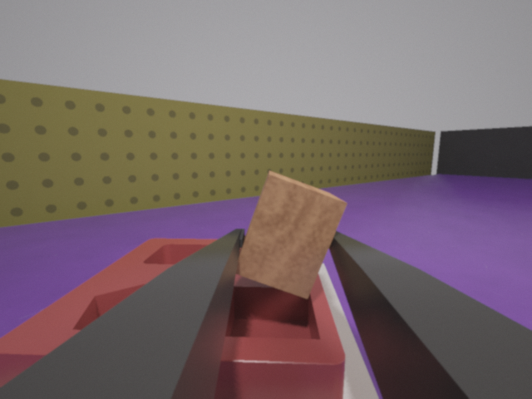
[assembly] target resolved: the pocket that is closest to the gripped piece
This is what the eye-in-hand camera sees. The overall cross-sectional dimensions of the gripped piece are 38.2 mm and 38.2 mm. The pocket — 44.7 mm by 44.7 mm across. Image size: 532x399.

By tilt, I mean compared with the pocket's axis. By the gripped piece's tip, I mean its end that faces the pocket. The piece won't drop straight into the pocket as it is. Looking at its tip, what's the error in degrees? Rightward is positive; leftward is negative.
-20°

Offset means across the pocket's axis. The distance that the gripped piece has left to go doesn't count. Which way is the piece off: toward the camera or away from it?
Away from the camera, 13.5 mm.

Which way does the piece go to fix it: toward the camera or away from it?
Toward the camera, 13.5 mm.
